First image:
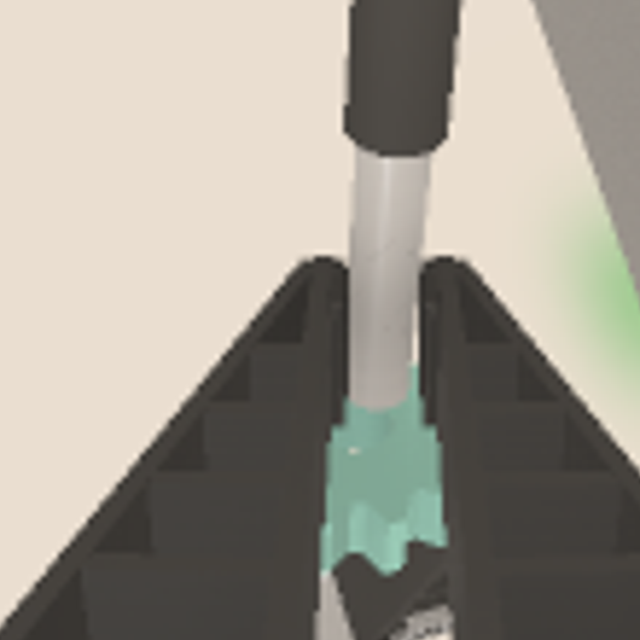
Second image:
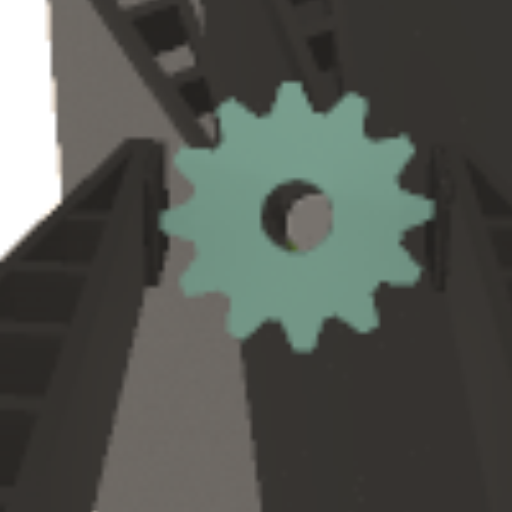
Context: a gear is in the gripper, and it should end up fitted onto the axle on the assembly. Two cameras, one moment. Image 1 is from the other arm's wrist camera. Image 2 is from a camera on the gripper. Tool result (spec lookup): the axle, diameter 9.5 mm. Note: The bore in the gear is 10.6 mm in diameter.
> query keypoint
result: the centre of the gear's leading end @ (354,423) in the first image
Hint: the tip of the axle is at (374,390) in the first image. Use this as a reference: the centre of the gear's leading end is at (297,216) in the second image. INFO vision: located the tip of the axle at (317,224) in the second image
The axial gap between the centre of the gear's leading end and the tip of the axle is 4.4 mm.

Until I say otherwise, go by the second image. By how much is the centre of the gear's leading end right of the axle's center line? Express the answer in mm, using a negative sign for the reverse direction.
-3.1
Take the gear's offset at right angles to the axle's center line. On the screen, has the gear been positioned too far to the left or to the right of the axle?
It has been positioned too far to the left.
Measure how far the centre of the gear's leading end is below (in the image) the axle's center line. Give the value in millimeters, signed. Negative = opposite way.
-1.3
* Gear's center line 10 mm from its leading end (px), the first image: (351,473)
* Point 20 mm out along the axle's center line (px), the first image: (365,490)
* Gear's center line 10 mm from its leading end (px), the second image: (297,216)
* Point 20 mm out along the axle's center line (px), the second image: (319,225)
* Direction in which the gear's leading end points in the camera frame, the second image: [-0.01, 0.18, 0.98]
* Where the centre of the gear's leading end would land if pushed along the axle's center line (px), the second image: (297,216)
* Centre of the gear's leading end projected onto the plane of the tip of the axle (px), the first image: (356,400)
